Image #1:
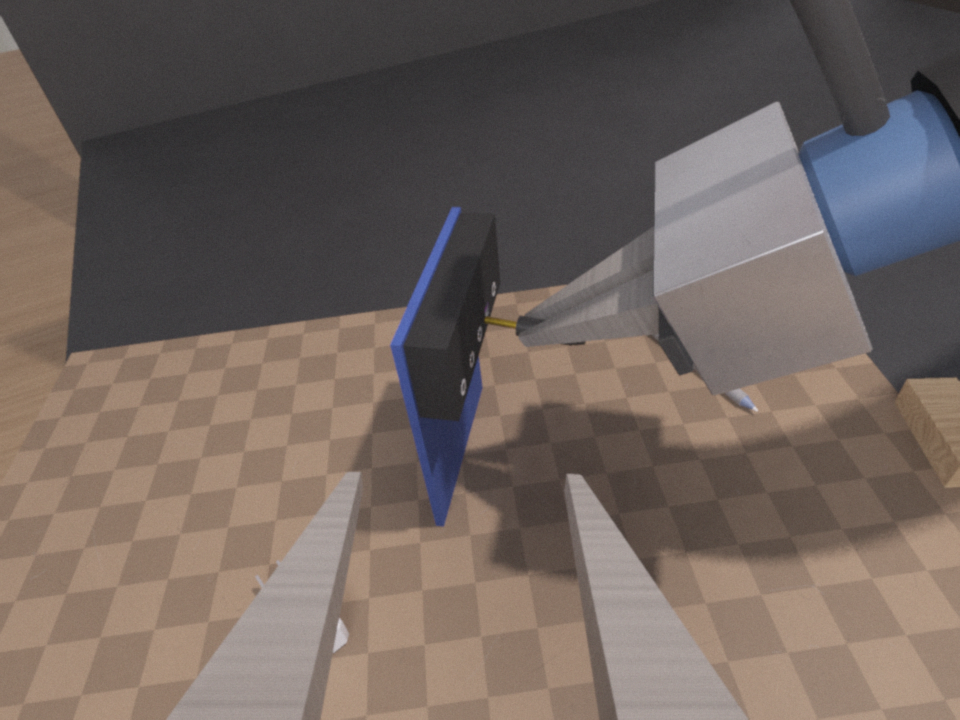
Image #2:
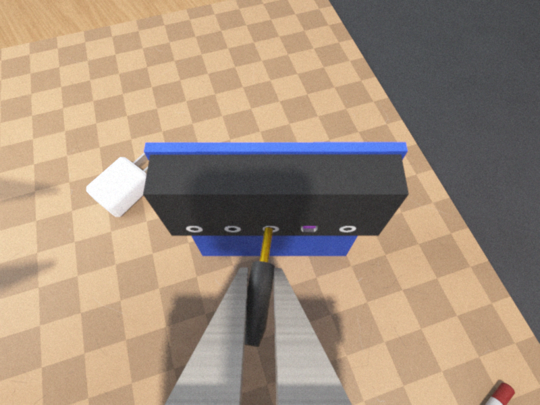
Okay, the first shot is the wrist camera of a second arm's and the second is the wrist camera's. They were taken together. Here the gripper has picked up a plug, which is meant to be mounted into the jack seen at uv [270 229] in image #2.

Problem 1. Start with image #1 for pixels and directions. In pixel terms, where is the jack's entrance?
[479, 334]

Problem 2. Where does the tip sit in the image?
[484, 319]

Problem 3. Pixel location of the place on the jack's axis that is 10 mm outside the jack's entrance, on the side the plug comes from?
[498, 335]

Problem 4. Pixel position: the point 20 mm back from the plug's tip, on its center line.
[522, 326]

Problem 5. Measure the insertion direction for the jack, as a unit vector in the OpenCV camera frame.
[-0.97, -0.08, 0.21]

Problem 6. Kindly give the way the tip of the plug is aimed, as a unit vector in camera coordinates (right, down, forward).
[-0.94, -0.19, 0.29]

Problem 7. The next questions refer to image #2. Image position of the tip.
[269, 227]

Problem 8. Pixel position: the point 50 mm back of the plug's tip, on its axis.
[251, 339]

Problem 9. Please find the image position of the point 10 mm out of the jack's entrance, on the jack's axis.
[270, 248]

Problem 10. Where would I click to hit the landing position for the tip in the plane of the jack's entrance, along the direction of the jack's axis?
[269, 220]

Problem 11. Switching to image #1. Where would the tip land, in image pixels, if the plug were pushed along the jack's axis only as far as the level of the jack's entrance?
[477, 319]

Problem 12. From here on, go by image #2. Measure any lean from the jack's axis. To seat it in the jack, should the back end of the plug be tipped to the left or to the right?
right

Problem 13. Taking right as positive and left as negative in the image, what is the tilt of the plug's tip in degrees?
8°

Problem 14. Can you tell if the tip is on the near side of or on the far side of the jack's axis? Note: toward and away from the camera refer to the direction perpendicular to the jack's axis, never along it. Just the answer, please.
near side

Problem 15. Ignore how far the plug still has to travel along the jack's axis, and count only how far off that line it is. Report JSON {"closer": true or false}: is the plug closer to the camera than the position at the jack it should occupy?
{"closer": true}
